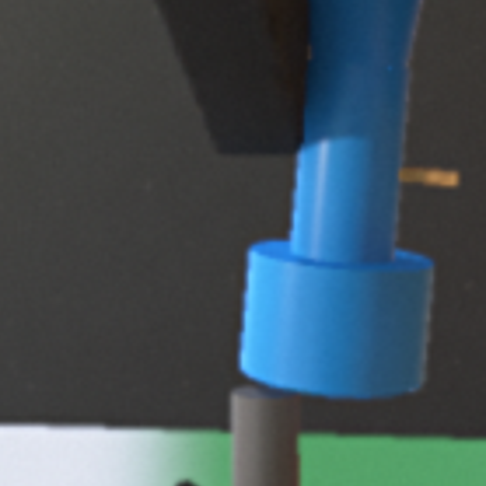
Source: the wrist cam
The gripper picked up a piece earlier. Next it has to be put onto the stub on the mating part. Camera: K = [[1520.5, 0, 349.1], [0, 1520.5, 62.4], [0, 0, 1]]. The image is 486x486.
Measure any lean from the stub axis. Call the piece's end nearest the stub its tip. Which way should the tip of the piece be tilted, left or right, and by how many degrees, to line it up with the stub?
Right, 5.0 degrees

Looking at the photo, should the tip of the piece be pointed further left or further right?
It should be pointed further right.
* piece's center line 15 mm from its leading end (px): [348, 190]
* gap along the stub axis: 0.0008 m
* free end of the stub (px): [266, 391]
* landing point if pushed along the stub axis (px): [332, 385]

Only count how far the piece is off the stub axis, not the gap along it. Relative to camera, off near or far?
Far

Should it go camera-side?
Yes.
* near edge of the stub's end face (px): [265, 398]
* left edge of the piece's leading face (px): [240, 368]
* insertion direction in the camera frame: [0.00, 1.00, -0.02]
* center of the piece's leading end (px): [332, 375]
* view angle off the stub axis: 78.8 degrees
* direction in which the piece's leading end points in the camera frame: [-0.09, 1.00, 0.02]
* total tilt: 5.4 degrees
